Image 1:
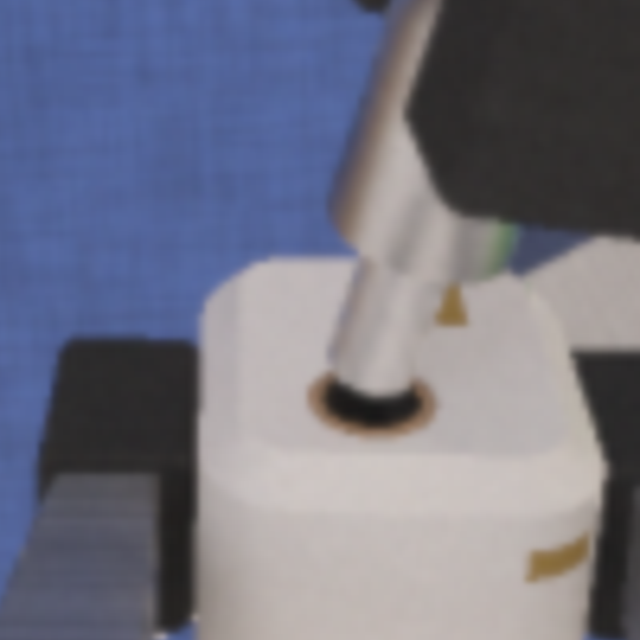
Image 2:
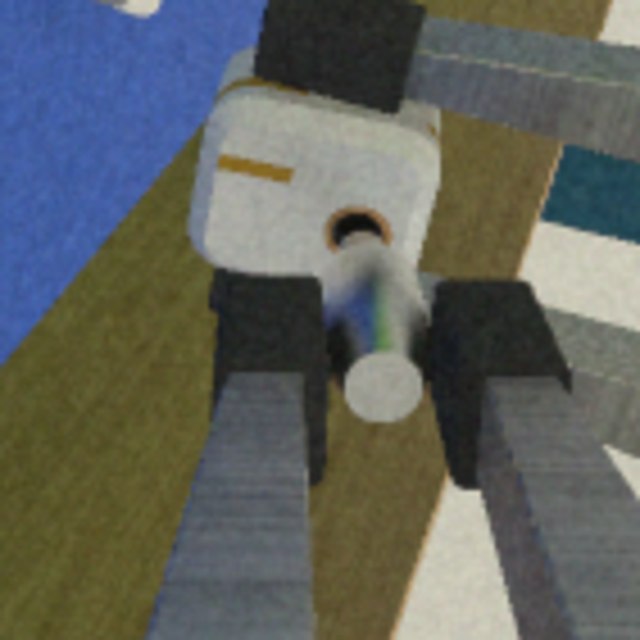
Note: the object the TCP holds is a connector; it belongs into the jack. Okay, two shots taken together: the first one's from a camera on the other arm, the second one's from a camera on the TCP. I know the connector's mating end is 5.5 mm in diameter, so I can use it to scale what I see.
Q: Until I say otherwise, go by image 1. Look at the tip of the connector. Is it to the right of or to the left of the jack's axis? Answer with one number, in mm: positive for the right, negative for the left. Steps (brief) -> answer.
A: Leading end at (365, 375), jack at (371, 400)
Gap along the axis ≈ 2.2 mm
Pushed straight in, it lands at (363, 406)
Its miss has a component of 7.7 px to the left
Scale that way ≈ 16.28 px/mm
Offset = 7.7 / 16.28 = 0.5 mm
Answer: -0.5
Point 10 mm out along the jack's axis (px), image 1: (381, 257)
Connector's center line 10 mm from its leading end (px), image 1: (413, 241)
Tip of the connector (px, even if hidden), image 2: (360, 250)
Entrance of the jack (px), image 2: (357, 234)
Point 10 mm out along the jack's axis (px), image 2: (352, 286)
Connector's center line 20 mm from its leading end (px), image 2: (373, 329)
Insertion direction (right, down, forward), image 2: [0.09, -0.42, 0.90]
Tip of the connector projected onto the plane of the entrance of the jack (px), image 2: (361, 239)
